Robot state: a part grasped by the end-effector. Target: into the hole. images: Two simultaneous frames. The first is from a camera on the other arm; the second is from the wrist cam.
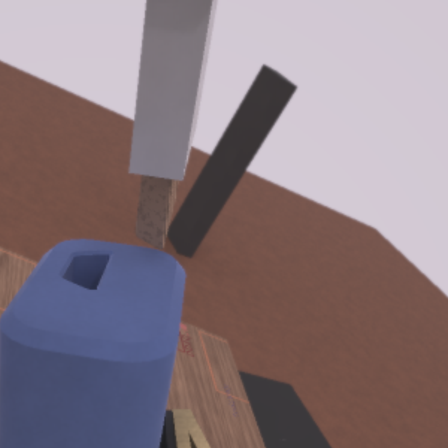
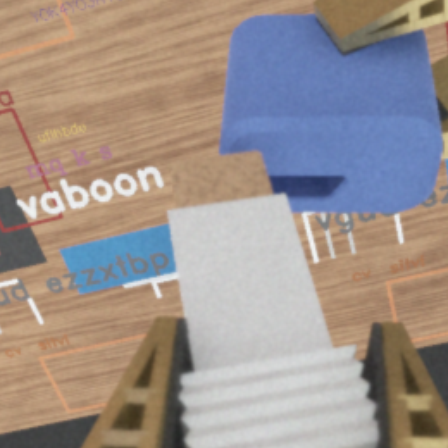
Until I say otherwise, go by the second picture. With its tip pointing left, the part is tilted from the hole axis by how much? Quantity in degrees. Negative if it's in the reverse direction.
+13
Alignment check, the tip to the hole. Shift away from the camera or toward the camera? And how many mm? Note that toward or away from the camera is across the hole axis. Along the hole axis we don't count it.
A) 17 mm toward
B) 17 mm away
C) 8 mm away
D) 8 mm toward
C
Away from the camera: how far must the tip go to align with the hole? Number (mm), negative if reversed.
+8
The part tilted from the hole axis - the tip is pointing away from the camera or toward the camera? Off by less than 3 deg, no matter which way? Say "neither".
neither
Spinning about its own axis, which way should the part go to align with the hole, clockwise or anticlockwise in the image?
It should go anticlockwise.
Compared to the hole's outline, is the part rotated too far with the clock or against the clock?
with
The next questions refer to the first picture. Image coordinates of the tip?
[154, 223]
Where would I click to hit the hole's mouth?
[86, 266]
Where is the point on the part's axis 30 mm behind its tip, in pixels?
[181, 23]
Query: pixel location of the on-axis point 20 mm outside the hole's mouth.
[98, 126]
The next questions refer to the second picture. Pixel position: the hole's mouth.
[300, 188]
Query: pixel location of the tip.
[215, 166]
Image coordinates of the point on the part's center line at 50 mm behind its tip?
[274, 414]
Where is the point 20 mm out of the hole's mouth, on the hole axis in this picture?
[300, 271]
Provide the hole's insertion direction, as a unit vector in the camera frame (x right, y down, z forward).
[0.02, -0.81, 0.59]
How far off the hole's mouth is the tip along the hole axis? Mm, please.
4 mm
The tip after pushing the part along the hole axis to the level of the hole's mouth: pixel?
[217, 152]
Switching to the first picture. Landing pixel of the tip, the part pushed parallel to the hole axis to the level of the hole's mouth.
[151, 244]
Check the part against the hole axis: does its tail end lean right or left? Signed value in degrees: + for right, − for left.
-1
